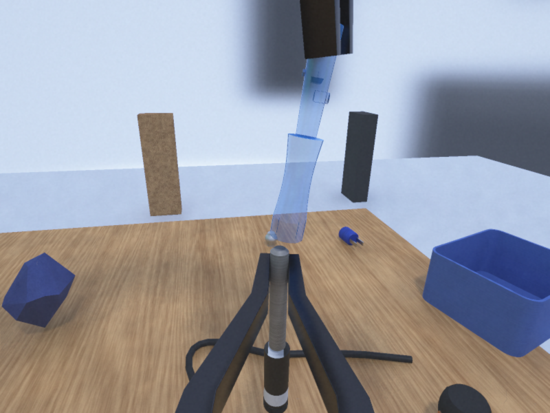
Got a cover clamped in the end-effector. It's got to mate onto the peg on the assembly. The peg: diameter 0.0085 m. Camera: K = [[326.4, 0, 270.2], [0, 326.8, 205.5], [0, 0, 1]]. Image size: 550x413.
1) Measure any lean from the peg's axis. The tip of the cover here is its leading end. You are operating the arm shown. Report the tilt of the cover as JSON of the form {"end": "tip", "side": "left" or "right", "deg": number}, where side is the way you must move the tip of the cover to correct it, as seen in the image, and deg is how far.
{"end": "tip", "side": "right", "deg": 9}
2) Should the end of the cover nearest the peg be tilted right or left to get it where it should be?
right
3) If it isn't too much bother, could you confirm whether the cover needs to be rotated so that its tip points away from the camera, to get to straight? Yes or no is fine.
Yes
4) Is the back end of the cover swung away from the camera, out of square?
Yes
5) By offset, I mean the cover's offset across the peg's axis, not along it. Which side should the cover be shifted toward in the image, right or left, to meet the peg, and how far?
Left, 2.7 mm
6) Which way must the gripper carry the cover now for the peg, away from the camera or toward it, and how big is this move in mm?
Toward the camera, 3.8 mm.
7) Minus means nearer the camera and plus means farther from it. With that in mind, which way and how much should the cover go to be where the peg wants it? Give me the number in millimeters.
-3.8 mm
